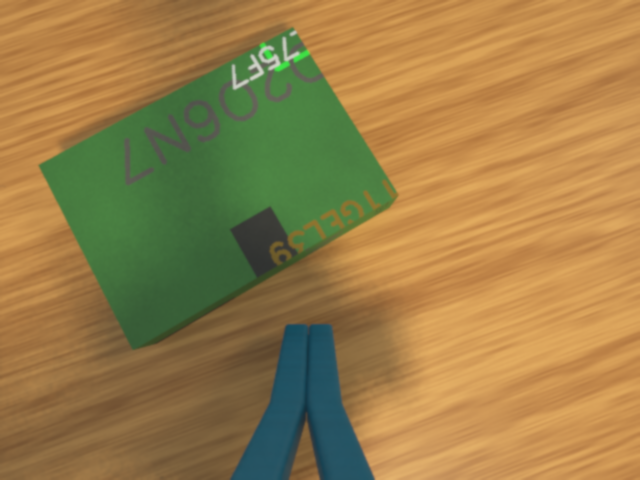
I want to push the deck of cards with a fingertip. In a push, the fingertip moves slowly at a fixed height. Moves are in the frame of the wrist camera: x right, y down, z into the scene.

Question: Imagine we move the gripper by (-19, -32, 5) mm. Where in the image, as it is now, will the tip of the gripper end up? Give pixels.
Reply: (251, 233)

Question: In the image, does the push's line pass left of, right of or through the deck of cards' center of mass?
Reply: Through it

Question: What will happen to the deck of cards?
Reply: It slides along with almost no turn.

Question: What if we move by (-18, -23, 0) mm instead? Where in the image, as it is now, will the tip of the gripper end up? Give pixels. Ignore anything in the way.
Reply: (249, 262)

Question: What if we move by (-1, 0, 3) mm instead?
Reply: (307, 333)

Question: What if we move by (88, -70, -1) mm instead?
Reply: (592, 111)
